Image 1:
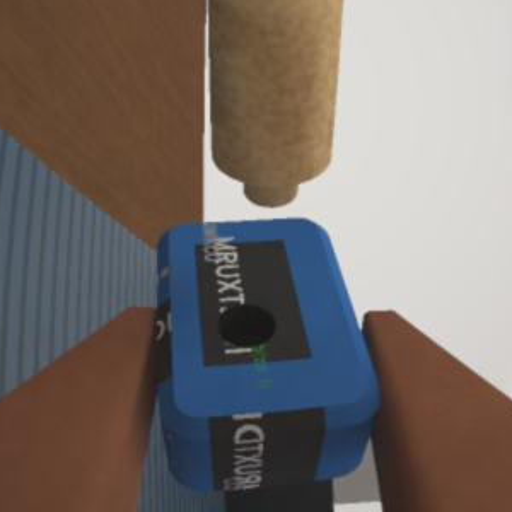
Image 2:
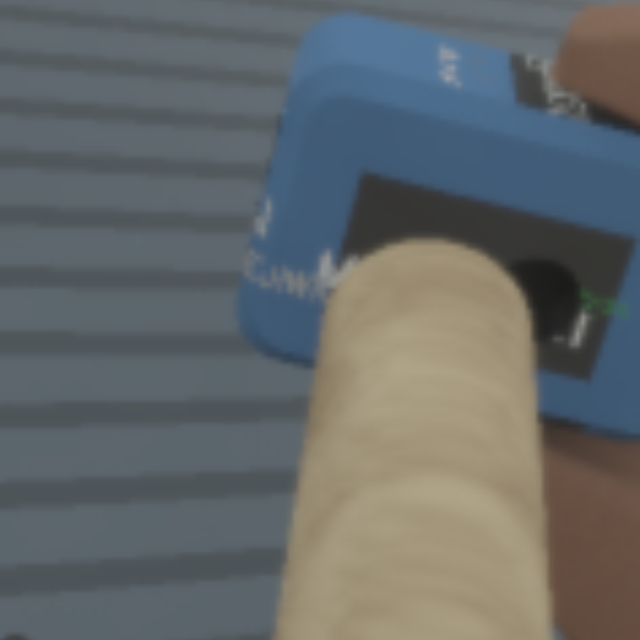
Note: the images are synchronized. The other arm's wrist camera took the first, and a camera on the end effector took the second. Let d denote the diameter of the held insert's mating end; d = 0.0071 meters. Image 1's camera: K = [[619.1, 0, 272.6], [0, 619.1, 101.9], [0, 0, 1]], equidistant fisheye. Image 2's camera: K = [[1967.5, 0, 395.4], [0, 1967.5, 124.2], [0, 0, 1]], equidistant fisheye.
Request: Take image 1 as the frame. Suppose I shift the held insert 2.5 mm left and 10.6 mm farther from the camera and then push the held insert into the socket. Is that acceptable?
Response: No. That move goes the wrong way. Shift the held insert 2.5 mm left and 10.6 mm closer to the camera. Then push it straight in.
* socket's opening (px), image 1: [245, 324]
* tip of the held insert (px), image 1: [270, 192]
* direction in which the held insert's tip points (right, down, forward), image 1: [-0.02, 0.89, 0.46]
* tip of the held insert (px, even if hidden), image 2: [428, 300]
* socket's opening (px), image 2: [535, 302]
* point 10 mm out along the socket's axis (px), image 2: [541, 356]
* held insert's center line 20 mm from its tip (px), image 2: [422, 432]
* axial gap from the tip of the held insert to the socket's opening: 14.0 mm
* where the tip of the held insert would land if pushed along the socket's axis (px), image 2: [428, 228]
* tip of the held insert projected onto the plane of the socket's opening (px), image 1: [266, 270]
